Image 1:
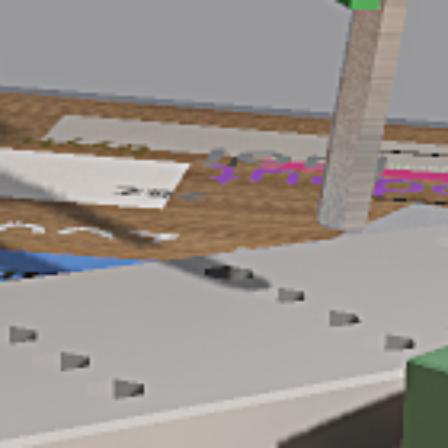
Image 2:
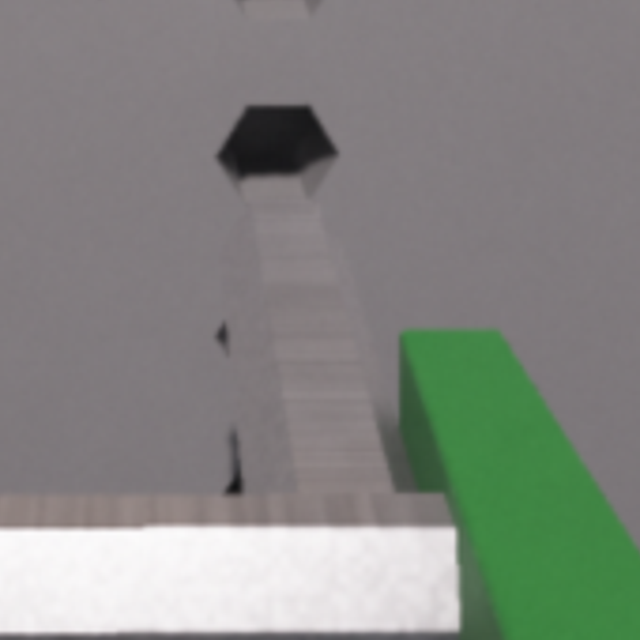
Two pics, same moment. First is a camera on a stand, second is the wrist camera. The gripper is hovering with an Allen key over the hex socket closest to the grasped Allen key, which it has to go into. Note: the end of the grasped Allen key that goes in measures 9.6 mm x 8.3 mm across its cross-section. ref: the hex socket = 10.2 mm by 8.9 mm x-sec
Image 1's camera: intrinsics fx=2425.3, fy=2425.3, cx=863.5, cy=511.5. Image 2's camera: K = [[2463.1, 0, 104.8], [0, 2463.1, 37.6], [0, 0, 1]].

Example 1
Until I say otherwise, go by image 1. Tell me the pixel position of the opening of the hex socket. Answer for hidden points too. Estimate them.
(333, 318)
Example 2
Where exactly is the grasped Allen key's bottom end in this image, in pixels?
(339, 224)
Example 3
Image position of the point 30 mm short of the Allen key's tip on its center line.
(369, 63)
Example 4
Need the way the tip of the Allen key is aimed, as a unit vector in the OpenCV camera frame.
[-0.26, 0.88, 0.40]
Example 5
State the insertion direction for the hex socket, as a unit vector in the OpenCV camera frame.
[-0.11, 0.93, 0.35]
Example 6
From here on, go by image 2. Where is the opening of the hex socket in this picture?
(277, 155)
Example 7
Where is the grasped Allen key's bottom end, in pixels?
(281, 249)
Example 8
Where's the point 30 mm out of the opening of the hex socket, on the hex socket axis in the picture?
(320, 310)
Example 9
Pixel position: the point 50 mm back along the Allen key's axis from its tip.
(327, 476)
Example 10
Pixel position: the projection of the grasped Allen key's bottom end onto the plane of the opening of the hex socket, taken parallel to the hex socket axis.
(260, 166)
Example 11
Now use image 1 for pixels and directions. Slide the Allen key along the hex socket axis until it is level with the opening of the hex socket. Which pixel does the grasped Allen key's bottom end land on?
(336, 316)
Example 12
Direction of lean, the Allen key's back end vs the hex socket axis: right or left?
right
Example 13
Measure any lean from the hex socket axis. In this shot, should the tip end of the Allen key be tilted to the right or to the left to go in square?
It should be tilted to the right.
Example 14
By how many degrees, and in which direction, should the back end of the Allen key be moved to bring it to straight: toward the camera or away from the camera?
5°, away from the camera
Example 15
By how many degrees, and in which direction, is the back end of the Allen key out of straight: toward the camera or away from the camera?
5°, toward the camera
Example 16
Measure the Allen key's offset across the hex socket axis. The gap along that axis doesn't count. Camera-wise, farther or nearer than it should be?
Farther
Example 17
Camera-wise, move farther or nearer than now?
Nearer
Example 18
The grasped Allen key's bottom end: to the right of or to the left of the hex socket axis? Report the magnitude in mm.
right, 1 mm
